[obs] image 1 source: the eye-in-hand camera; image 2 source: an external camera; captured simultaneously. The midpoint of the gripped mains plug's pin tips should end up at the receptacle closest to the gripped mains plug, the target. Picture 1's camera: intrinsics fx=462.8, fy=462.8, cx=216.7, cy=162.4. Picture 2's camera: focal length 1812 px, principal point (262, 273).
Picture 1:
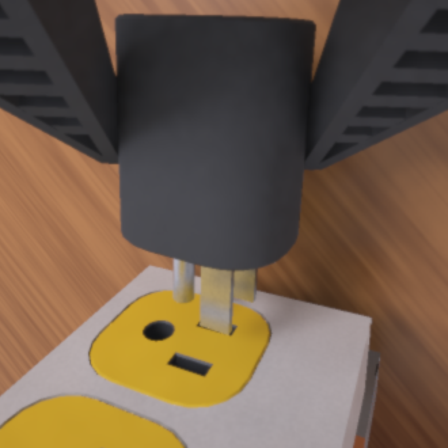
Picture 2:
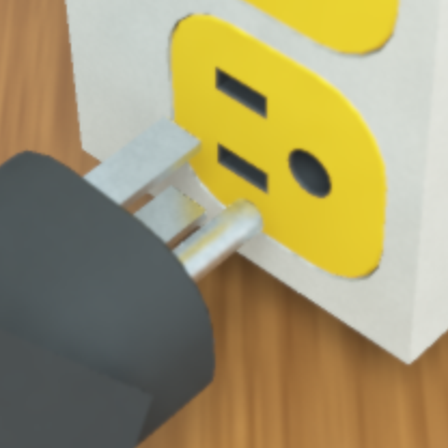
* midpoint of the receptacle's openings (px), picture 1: (182, 337)
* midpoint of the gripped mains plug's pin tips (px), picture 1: (207, 306)
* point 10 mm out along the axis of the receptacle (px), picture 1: (180, 296)
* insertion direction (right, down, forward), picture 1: [0.02, 0.95, 0.31]
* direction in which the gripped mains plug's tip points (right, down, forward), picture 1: [-0.03, 0.96, 0.27]
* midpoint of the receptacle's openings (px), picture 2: (273, 150)
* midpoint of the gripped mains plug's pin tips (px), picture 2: (217, 187)
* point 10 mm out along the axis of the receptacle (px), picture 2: (217, 194)
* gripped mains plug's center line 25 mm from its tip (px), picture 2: (66, 306)
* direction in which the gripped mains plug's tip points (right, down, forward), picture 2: [0.69, -0.57, 0.44]
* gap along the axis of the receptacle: 6 mm
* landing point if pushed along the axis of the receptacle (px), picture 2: (249, 162)
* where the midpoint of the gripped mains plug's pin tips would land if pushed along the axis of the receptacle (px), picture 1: (208, 329)
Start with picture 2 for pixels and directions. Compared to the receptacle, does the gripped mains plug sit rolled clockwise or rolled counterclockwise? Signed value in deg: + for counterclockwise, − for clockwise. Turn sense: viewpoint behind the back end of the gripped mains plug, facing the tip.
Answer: -2
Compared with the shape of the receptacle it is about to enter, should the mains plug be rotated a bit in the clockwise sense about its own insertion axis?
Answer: No
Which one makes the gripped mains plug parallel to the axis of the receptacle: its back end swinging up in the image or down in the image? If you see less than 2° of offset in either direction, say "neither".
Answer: neither
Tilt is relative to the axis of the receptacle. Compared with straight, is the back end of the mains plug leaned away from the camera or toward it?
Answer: Away from the camera
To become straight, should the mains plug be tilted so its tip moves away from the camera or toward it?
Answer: It should be tilted so its tip moves away from the camera.
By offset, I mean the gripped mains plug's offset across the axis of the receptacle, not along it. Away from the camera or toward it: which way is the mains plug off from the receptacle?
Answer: away
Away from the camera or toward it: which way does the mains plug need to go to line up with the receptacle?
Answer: toward
